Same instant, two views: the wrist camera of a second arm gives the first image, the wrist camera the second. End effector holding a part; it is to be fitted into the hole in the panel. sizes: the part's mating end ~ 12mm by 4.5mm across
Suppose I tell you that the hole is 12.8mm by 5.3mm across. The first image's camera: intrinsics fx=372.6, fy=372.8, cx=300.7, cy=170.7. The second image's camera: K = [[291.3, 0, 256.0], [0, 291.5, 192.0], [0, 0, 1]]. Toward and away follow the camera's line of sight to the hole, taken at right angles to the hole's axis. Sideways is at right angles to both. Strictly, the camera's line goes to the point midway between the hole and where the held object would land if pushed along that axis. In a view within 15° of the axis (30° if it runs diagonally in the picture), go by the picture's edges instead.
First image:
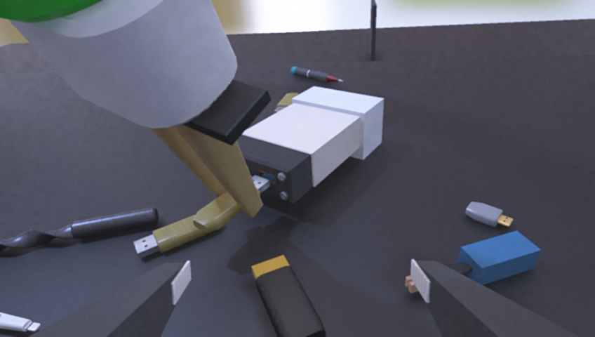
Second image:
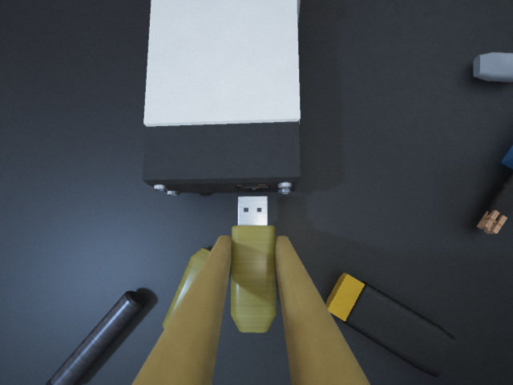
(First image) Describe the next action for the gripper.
It's lined up and straight, so slide it straight in.
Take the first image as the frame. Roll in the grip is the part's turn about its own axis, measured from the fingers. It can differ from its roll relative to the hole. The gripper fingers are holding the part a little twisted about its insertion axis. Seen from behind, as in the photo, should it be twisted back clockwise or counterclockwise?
Clockwise
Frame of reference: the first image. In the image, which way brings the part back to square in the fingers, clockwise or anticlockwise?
clockwise
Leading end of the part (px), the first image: [262, 180]
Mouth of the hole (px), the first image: [266, 177]
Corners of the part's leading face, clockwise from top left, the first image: [255, 174], [269, 180], [270, 186], [255, 180]
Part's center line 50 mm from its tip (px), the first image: [203, 224]
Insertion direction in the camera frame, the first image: [0.58, -0.46, 0.67]
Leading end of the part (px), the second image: [253, 196]
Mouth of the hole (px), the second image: [252, 186]
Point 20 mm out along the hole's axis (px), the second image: [253, 235]
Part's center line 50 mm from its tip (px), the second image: [253, 324]
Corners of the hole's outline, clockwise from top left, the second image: [236, 185], [268, 185], [268, 187], [238, 188]
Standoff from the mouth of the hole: 4.2 mm
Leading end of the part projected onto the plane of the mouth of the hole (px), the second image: [253, 186]
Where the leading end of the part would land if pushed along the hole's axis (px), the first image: [266, 177]
